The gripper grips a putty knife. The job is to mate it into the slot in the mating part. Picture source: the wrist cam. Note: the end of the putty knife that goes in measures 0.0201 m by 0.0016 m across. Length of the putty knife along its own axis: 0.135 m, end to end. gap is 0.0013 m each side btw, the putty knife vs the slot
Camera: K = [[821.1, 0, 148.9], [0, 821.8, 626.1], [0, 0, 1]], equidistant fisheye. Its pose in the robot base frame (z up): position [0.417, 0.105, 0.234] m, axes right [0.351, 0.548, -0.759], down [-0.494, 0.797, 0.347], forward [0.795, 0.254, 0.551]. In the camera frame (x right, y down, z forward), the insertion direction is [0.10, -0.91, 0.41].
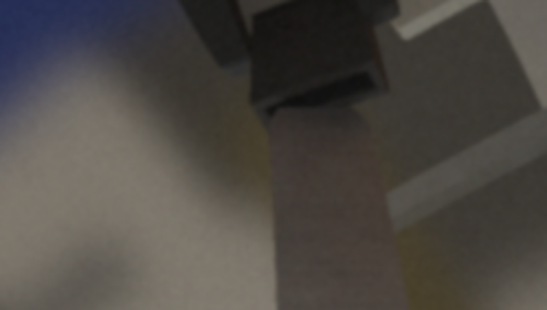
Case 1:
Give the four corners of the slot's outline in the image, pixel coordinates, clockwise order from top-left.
(265, 108), (367, 71), (375, 88), (274, 123)
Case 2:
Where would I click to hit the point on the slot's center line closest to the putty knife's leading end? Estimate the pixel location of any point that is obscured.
(320, 98)
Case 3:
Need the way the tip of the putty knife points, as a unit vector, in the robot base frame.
[0.81, -0.57, -0.14]
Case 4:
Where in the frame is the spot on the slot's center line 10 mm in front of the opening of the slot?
(322, 121)
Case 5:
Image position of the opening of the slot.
(320, 97)
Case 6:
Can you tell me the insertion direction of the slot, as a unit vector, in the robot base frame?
[0.81, -0.57, -0.17]
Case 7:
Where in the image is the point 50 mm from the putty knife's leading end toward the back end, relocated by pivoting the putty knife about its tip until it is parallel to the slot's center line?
(328, 257)
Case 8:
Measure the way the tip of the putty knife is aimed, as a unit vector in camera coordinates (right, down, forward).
[0.08, -0.90, 0.42]
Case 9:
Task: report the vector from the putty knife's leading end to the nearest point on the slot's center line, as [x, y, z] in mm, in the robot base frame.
[-1.3, -1.3, -2.0]
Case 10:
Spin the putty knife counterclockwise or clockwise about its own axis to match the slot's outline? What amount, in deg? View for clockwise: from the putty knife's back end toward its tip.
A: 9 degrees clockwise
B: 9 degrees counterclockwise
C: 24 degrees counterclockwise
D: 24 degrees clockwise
C
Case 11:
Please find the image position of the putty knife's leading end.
(316, 109)
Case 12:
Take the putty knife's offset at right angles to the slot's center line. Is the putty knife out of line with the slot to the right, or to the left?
left
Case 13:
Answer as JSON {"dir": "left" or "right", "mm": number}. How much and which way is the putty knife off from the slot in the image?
{"dir": "left", "mm": 1}
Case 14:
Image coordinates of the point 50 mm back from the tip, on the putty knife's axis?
(336, 254)
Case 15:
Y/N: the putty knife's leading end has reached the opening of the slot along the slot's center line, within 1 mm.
Yes
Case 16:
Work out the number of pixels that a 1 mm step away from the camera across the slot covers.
4.1
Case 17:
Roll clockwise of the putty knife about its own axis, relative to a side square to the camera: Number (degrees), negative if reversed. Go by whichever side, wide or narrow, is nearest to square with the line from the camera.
+7
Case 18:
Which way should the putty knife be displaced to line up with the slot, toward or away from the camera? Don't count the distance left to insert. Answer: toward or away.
toward
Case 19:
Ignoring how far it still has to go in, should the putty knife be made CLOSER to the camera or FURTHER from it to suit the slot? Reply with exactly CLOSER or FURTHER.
CLOSER
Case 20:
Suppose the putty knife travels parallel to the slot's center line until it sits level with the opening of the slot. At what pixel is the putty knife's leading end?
(316, 108)
